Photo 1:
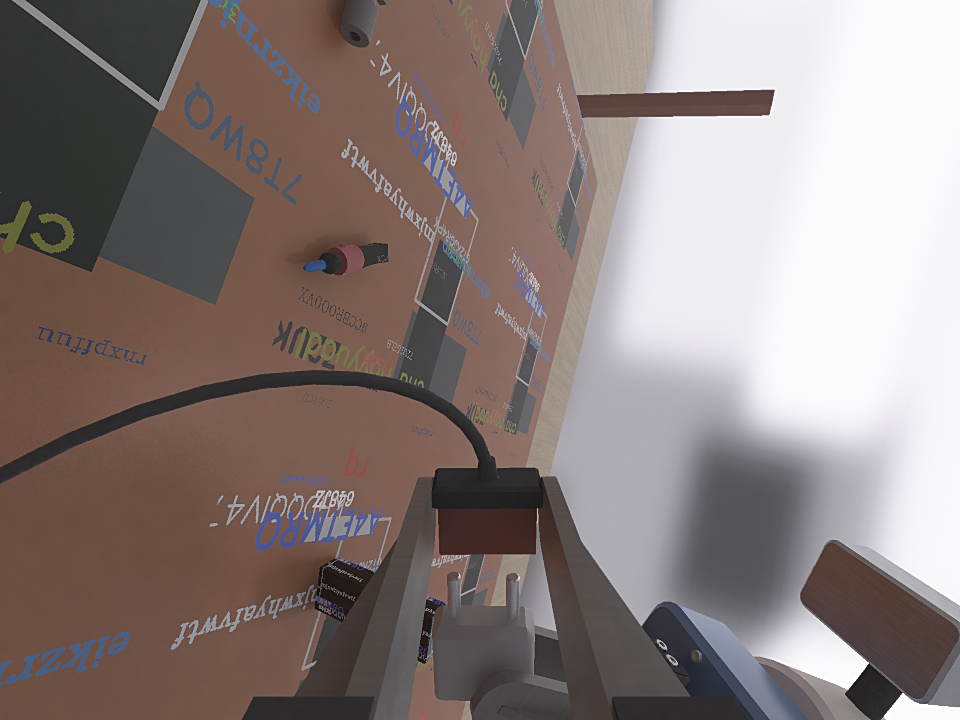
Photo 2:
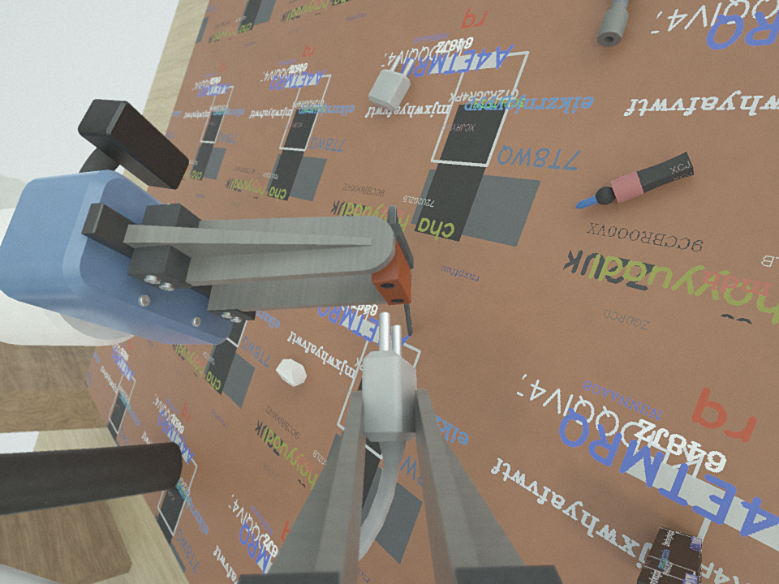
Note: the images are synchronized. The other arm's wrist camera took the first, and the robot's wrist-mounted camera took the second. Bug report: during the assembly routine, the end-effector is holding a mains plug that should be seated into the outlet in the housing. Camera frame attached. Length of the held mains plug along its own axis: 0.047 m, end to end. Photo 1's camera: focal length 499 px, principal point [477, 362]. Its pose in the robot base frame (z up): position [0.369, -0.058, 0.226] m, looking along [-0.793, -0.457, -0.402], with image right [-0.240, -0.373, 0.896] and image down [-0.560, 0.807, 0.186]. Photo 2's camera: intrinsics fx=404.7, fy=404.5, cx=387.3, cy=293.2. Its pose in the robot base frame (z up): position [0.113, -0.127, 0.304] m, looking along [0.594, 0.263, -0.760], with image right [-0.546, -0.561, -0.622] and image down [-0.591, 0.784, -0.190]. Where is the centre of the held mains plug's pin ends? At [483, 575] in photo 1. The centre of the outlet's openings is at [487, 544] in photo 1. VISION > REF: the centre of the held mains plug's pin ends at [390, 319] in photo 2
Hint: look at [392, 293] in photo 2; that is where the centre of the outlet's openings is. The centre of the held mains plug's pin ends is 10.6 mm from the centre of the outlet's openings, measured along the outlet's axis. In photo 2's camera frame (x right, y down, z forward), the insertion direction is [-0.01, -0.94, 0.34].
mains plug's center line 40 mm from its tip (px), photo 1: [483, 673]
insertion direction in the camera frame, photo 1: [-0.01, -0.96, -0.28]
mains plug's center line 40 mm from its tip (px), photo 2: [392, 422]
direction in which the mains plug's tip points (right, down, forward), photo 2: [-0.01, -0.94, 0.34]
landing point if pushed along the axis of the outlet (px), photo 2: [390, 295]
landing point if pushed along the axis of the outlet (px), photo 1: [483, 547]
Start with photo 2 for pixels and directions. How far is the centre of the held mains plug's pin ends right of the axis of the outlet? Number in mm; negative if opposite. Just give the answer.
-1
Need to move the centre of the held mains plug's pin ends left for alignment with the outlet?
no
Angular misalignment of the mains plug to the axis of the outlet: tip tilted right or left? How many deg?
0°
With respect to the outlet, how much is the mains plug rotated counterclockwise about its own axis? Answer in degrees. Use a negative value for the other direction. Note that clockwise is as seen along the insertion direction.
2
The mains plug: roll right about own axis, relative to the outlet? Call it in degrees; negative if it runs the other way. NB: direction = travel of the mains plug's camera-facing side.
-2
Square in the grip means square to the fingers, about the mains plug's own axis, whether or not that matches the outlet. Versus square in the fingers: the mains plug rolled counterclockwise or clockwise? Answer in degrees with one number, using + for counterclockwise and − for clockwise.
15
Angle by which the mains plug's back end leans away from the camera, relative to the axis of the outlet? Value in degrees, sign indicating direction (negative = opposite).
0
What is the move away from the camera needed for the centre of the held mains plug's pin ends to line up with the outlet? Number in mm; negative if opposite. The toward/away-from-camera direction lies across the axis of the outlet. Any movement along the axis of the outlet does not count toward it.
-2
